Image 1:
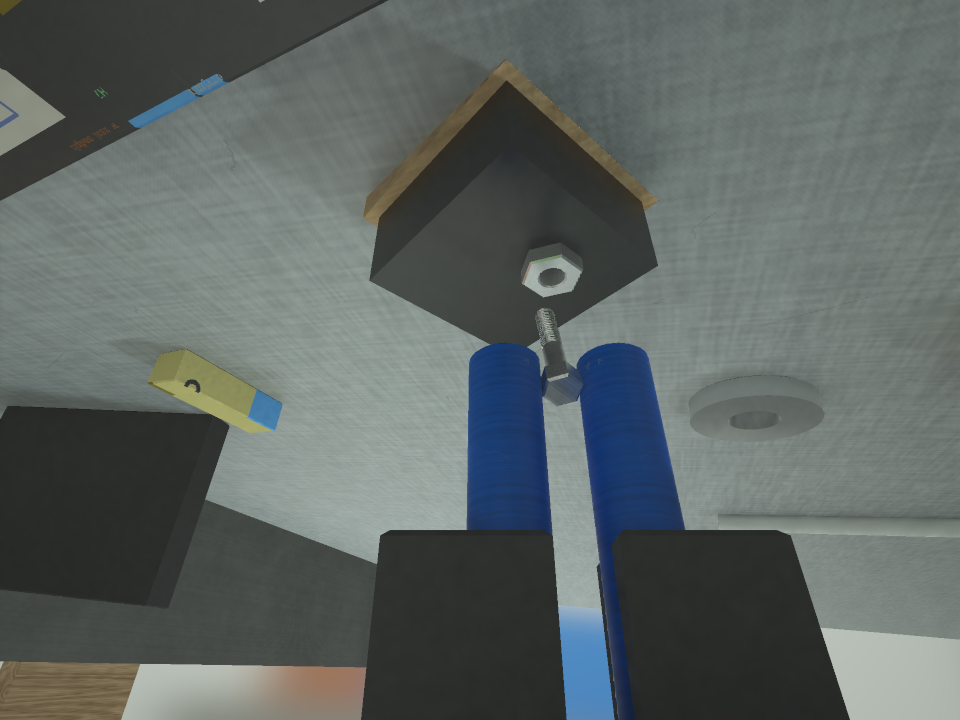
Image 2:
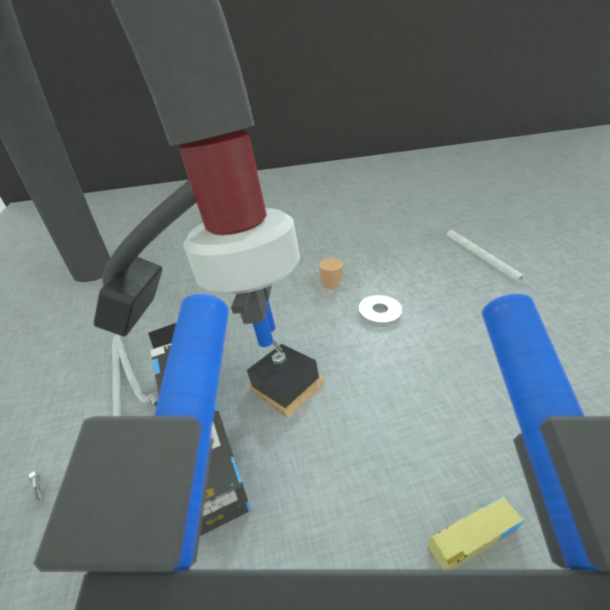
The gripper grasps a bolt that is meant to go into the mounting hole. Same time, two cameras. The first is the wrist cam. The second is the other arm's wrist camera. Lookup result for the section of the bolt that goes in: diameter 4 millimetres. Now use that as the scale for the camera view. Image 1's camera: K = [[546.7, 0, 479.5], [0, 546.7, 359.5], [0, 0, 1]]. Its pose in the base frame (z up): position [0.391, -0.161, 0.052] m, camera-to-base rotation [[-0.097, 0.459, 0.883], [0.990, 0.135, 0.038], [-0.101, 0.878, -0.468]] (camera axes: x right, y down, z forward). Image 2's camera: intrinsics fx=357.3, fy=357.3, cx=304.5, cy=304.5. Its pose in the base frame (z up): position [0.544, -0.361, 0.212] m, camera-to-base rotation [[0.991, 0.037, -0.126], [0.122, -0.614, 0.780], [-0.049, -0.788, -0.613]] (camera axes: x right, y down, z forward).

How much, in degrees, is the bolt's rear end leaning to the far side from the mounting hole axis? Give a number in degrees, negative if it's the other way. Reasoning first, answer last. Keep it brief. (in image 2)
Tip at (280, 350)
10 mm back along its center line: (273, 342)
If it were straight, that would be at (277, 341)
The difference has a component of 0.7 px to the far side
At about 0.69 px/mm, that's 0.7 / 0.69 = 1.0 mm
Its rear end leans asin(1.0 / 10) = 6° that way, so its tip points to the near side
Final answer: 6

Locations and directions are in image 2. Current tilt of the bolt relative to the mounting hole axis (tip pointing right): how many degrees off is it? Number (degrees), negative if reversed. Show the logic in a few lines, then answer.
Tip at (280, 350)
10 mm back along its center line: (273, 342)
If it were straight, that would be at (277, 341)
The difference has a component of 4.0 px left
At about 1.17 px/mm, that's 4.0 / 1.17 = 3.4 mm
Its rear end leans asin(3.4 / 10) = 20° that way, so its tip points right
Final answer: 20

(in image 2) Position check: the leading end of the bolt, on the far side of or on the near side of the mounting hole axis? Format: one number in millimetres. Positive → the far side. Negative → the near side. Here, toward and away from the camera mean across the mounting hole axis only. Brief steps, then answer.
Image 2: tip at (280, 350), mounting hole at (278, 356)
Image 1: tip at (544, 315), mounting hole at (552, 278)
Let g be the gap along the axis, d the offset away from image 2's camera, and s the offset to the right in image 2
s ≈ 2.8 mm
In image 2 it looks 4.2 mm out along the axis: 0.78 g + 0.62 d = 4.2
In image 1 it looks -2.3 mm across the axis (right is positive): 1.0 d + 0.07 s = -2.3
Solving: g = 7.4 mm, d = -2.5 mm
Final answer: -2.5

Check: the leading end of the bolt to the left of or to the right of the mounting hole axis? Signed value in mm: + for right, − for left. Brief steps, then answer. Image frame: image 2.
Tip at (280, 350), mounting hole at (278, 356)
Gap along the axis ≈ 7.3 mm
Pushed straight in, it lands at (281, 356)
Its miss has a component of 3.2 px right
Scale that way ≈ 1.14 px/mm
Offset = 3.2 / 1.14 = 2.8 mm
Final answer: 2.8
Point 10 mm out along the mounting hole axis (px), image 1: (556, 315)
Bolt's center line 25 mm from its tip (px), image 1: (562, 390)
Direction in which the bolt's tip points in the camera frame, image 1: [-0.02, -0.56, 0.83]
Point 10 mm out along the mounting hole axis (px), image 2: (276, 347)
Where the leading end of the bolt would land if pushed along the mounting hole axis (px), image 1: (542, 289)

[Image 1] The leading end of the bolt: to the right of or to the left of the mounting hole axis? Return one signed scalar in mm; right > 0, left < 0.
-2.2

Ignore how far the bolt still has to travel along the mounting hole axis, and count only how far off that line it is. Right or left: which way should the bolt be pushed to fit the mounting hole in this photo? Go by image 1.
It should be pushed to the right.
